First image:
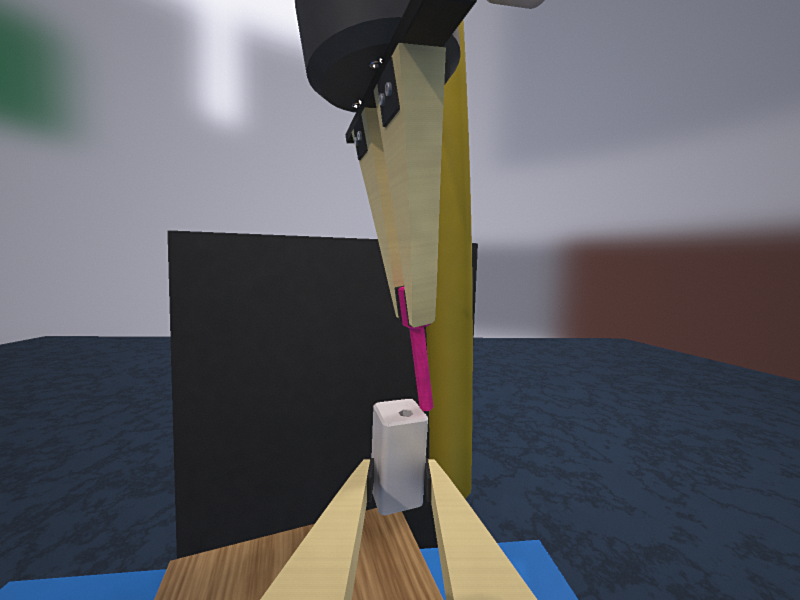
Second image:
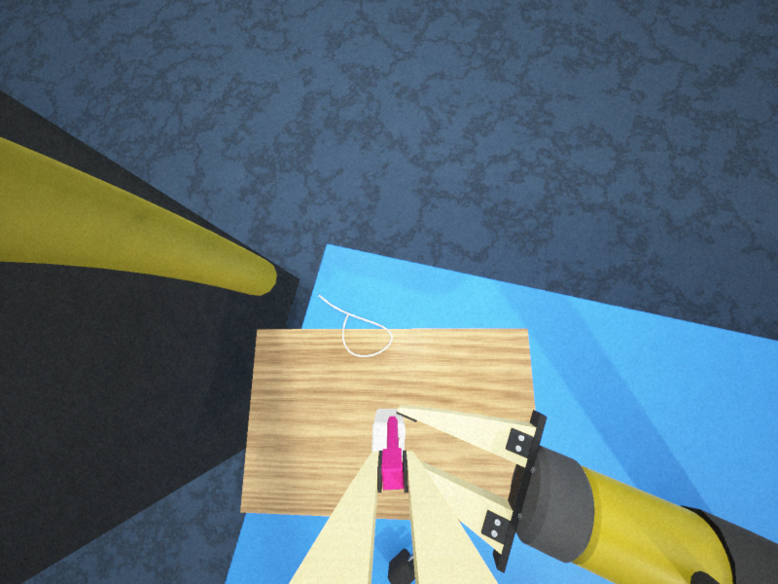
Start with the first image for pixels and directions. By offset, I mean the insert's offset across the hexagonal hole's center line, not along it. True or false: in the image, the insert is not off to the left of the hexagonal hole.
True
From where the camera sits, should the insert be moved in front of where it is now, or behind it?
in front
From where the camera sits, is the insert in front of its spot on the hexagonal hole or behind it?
behind
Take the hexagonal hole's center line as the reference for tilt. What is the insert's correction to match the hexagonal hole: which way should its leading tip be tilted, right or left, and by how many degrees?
Left, 10 degrees
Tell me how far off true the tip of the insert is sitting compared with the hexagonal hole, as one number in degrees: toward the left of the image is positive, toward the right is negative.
-10°
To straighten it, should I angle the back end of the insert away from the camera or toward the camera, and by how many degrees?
Away from the camera, 5 degrees
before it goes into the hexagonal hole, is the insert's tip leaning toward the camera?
no
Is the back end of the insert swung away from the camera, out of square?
No
